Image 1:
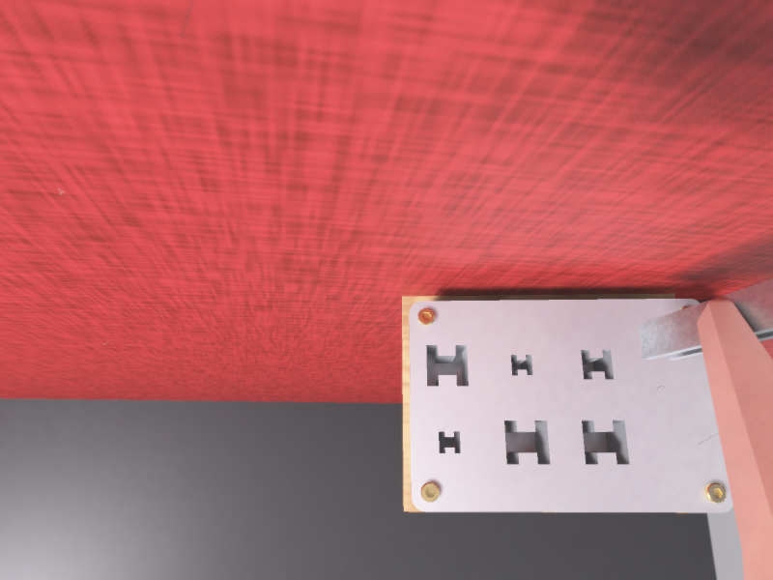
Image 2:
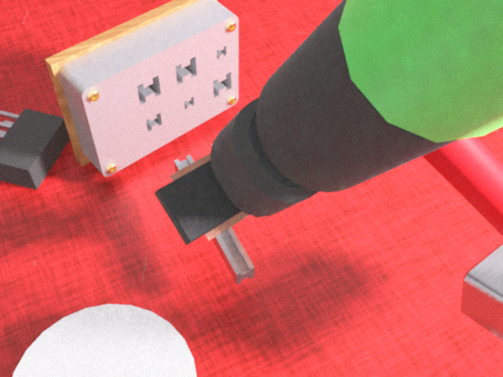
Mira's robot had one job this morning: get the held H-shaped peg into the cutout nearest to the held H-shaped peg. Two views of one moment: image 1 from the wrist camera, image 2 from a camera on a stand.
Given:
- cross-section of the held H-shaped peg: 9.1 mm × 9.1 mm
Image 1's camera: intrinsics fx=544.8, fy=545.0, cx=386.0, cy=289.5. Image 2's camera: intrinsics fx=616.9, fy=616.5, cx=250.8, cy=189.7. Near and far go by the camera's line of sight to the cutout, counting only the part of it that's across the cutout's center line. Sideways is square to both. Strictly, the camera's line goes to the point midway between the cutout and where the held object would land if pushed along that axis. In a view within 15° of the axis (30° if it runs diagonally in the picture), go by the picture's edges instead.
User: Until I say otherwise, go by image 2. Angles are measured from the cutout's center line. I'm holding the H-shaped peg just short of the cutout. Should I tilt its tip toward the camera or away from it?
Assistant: Toward the camera.

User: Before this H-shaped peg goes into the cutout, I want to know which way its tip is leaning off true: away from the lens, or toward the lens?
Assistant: Away from the lens

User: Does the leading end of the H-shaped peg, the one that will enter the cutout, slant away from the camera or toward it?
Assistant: away

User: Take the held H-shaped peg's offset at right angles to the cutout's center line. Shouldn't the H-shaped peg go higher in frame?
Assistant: Yes

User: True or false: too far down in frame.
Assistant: True

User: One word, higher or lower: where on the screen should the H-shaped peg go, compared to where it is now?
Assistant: higher

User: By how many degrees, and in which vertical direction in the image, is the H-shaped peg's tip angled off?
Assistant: 12.6° up

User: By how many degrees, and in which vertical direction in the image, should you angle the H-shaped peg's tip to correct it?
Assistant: 12.6° down

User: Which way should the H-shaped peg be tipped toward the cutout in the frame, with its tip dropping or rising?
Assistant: dropping

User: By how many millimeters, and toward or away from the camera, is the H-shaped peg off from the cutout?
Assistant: 0.6 mm toward the camera.

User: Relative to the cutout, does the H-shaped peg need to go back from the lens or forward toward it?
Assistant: Back from the lens, 0.6 mm.
